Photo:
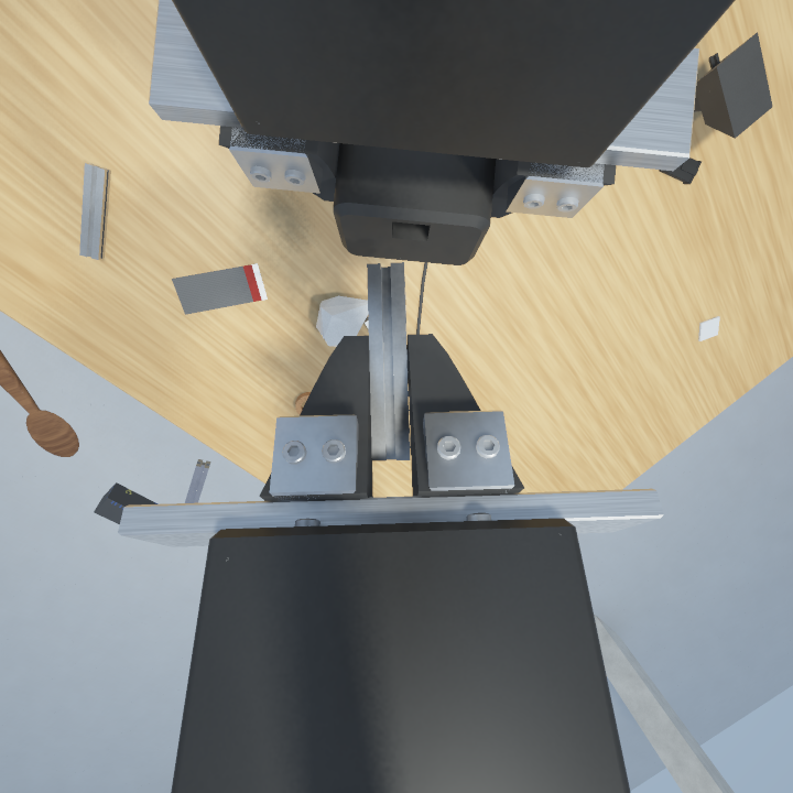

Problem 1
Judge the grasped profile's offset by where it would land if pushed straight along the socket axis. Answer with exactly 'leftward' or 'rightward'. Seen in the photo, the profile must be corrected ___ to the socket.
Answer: rightward

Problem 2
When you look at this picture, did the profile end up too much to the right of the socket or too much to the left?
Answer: left

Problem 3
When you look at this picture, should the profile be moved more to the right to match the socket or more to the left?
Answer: right

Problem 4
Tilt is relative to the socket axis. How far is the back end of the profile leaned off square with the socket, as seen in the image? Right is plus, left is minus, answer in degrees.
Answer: 7°
